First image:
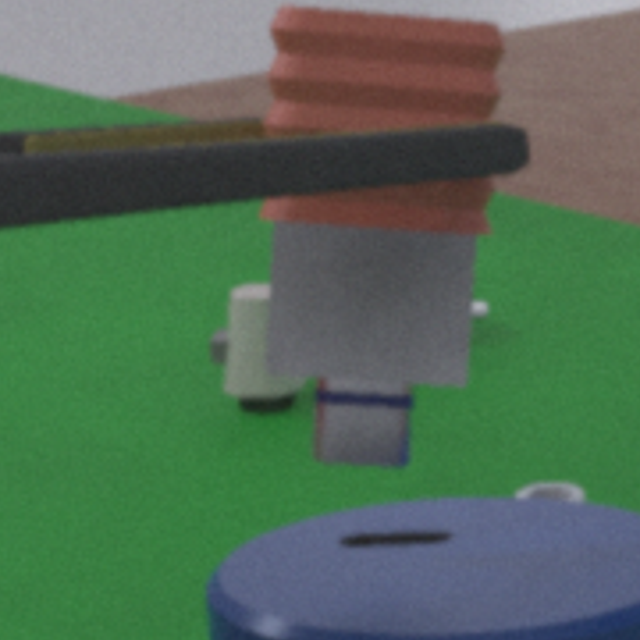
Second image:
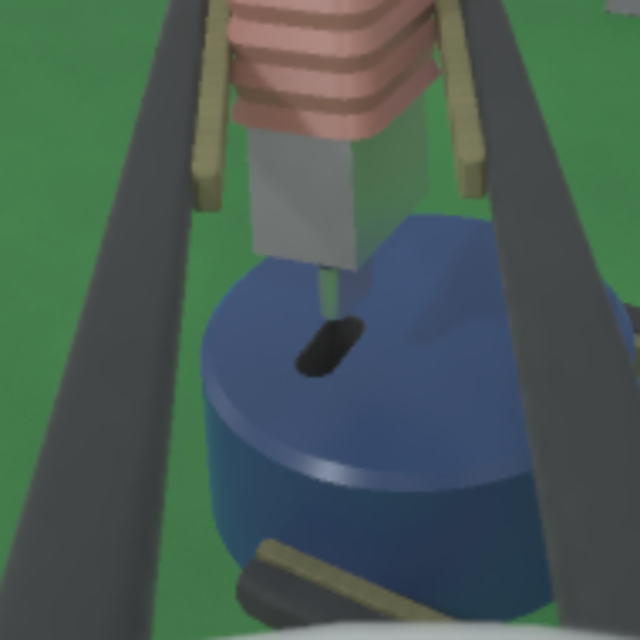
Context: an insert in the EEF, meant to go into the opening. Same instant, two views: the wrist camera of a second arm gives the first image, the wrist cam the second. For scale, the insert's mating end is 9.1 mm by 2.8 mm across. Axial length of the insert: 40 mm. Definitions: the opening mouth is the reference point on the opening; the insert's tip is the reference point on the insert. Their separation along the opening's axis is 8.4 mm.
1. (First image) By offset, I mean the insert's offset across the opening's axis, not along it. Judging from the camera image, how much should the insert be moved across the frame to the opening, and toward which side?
3.0 mm toward the right
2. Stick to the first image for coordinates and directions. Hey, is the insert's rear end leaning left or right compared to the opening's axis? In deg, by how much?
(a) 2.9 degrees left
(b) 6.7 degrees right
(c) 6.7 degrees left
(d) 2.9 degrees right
b
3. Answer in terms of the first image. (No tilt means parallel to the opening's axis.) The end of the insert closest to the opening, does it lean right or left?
It leans left.
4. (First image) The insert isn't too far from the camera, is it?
No, it isn't.
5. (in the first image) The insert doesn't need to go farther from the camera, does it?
Yes, it does.
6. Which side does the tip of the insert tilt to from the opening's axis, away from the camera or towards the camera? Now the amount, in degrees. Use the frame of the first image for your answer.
3.2 degrees towards
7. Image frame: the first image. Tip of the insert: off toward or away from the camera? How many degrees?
Toward, 3.2°
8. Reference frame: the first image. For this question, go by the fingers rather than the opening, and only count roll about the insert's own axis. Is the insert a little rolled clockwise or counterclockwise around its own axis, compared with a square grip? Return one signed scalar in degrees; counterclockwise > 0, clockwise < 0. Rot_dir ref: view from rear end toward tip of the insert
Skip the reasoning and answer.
-26.0
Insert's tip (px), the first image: (360, 462)
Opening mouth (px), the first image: (396, 538)
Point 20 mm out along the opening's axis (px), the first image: (385, 330)
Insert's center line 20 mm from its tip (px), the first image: (374, 245)
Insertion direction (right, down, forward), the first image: [0.03, 0.98, 0.20]
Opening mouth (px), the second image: (330, 345)
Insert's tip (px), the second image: (347, 299)
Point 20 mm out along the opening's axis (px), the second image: (322, 177)
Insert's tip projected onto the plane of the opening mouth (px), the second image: (350, 370)
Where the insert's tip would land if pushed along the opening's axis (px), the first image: (364, 551)
